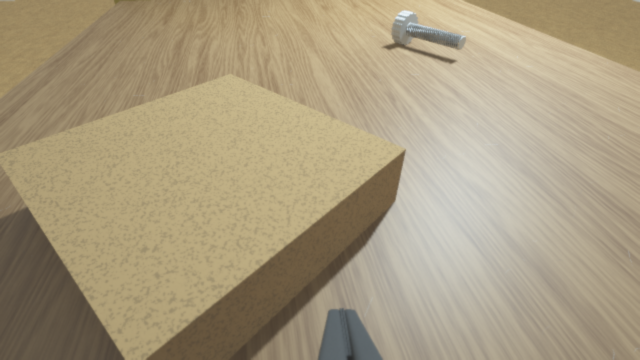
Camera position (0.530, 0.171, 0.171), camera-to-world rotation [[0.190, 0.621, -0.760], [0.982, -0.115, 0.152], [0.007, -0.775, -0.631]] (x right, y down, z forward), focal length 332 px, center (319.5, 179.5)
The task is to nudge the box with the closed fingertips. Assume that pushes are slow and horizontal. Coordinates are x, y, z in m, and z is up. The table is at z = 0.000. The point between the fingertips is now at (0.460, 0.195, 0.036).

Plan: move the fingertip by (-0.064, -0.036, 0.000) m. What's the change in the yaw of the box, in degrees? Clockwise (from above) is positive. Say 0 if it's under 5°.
0

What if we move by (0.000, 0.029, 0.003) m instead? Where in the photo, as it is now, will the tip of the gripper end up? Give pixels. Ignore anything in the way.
(405, 299)
